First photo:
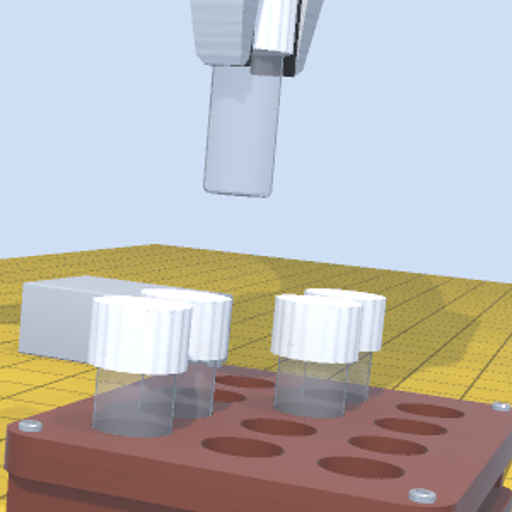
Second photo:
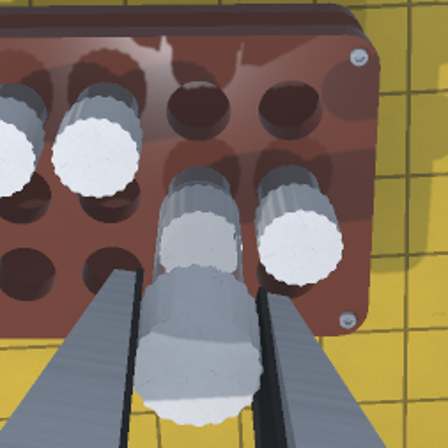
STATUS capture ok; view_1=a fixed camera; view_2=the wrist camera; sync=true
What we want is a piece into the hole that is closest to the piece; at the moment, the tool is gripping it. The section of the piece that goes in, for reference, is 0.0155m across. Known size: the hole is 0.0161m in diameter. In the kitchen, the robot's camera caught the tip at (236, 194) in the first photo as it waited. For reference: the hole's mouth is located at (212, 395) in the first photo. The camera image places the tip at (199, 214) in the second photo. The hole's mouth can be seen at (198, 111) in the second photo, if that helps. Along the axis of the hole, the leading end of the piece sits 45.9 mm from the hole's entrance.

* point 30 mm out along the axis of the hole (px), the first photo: (224, 264)
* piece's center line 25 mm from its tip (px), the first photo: (246, 81)
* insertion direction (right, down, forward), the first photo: [-0.09, 0.99, 0.12]
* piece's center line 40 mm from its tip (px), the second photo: (196, 353)
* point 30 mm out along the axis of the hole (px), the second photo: (199, 168)
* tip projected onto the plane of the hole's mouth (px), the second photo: (197, 116)
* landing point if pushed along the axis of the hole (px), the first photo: (218, 396)
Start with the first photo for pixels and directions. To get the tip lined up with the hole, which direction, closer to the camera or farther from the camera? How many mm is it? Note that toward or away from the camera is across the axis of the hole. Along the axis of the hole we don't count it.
farther, 0.6 mm
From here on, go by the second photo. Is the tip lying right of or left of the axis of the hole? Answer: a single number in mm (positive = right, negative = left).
-0.2
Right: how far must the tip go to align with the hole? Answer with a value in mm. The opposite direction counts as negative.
0.2
